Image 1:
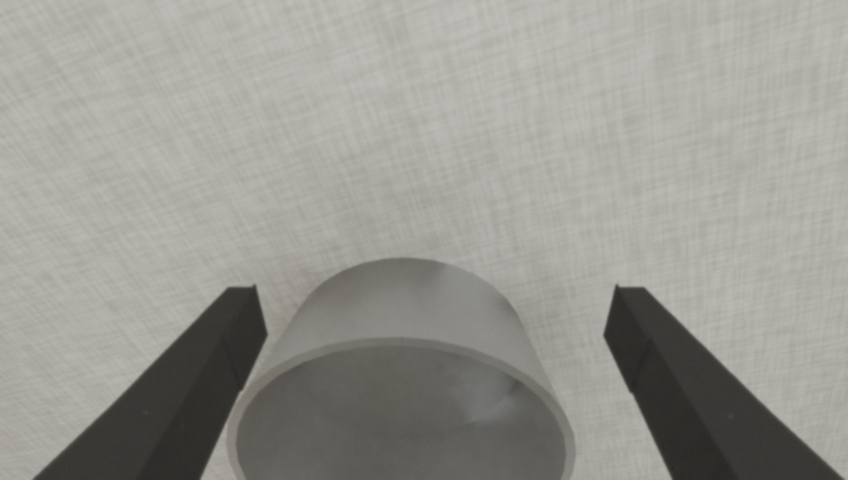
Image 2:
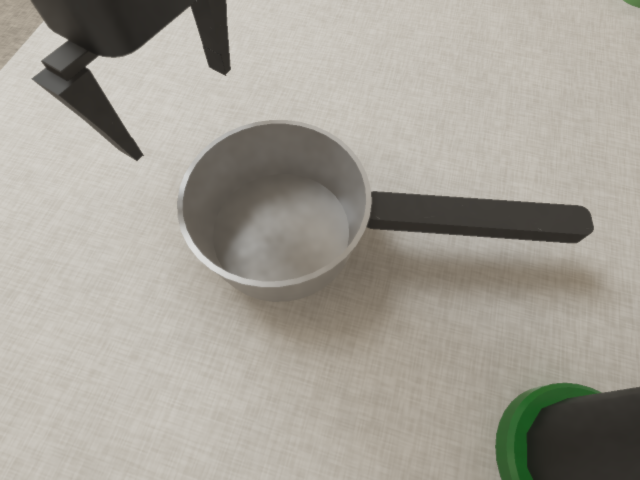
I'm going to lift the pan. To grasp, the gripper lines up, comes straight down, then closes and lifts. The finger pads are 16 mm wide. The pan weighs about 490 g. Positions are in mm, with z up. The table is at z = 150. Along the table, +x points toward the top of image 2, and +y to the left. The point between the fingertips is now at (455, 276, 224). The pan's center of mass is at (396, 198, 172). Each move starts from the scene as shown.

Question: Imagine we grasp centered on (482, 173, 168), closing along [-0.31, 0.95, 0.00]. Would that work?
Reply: No.

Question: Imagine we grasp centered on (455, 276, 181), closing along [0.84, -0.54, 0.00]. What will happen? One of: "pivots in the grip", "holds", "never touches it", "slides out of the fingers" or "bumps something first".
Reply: never touches it

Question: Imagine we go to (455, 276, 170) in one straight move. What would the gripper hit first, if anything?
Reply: Nothing

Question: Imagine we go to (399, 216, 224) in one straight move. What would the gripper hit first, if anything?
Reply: Nothing
